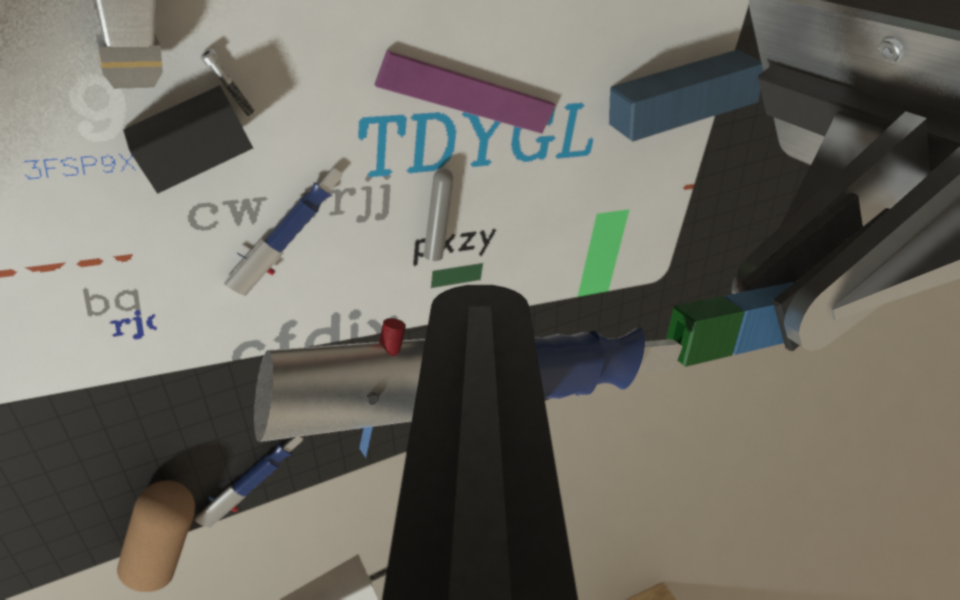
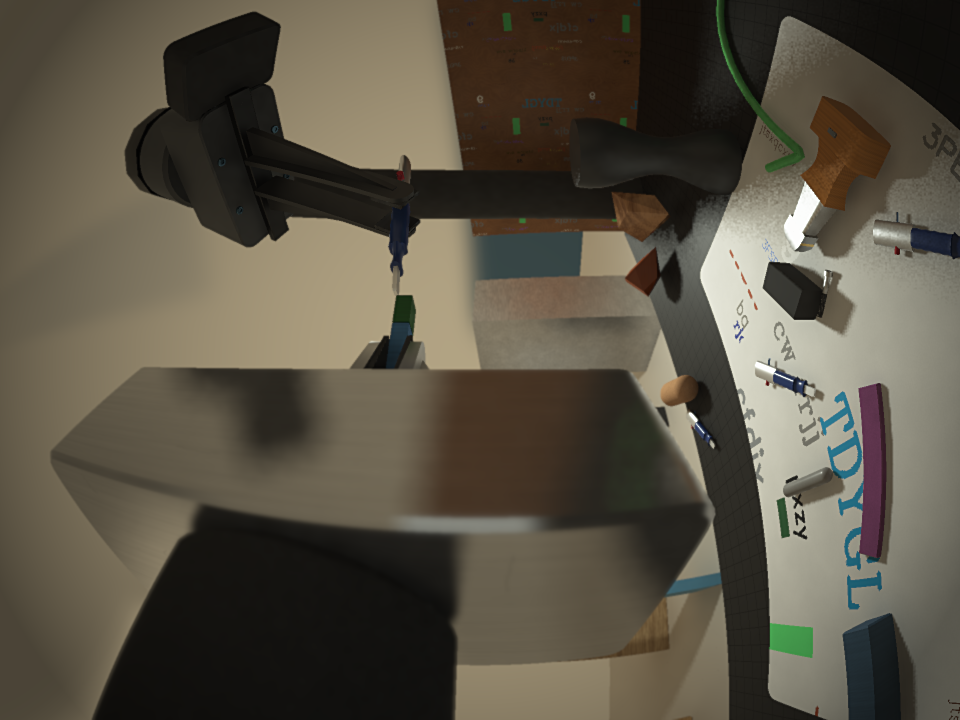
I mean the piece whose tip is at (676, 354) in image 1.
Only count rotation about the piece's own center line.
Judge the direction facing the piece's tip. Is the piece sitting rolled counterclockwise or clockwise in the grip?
Counterclockwise
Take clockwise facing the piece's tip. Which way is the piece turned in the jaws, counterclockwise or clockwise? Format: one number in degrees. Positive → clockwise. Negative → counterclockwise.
-5
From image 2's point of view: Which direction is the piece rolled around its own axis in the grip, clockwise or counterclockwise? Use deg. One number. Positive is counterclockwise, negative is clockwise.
+5
